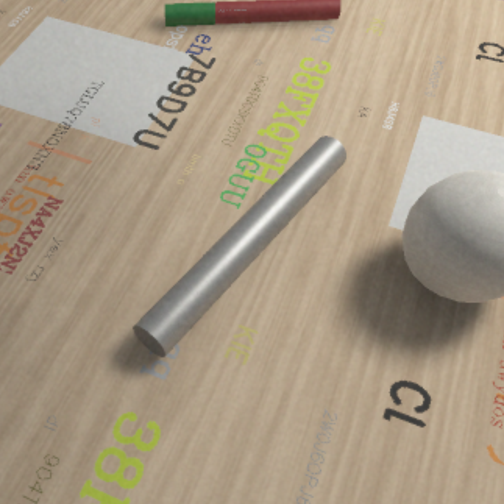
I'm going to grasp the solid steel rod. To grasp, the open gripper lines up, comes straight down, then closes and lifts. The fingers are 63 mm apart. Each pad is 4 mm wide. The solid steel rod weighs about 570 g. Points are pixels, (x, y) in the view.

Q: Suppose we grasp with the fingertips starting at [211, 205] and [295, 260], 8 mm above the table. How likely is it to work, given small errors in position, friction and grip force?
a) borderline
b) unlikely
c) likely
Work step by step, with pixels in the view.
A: Way in: clear.
The fingers overlap it by 15 mm from their tips.
Width at the pads: 23 mm
Once gripped, the pads press on it head-on.
Weight: about 570 g
Center of mass: [249, 236], 6 mm horizontally from the middle of where it's gripped
The pads can hold that.
Answer: c
